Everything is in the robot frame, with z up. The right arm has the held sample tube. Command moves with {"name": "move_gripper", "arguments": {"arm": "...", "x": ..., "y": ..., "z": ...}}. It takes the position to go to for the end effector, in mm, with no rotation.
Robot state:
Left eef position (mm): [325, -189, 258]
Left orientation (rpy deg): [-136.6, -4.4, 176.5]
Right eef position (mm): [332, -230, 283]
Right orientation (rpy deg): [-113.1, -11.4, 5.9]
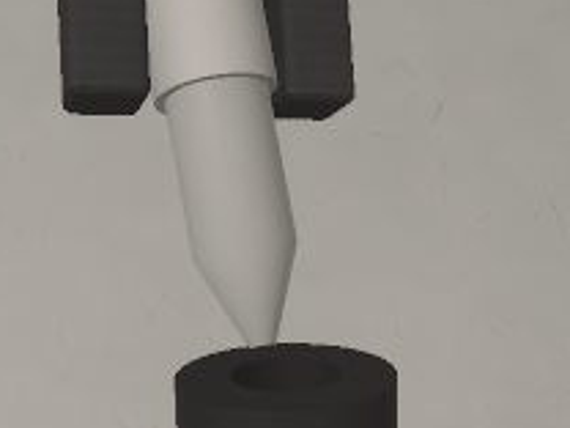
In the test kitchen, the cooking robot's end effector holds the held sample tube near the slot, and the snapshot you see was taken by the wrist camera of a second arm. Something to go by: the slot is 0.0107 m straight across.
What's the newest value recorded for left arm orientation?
[-136.6, -4.4, 176.5]
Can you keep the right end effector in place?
{"name": "move_gripper", "arguments": {"arm": "right", "x": 332, "y": -230, "z": 283}}
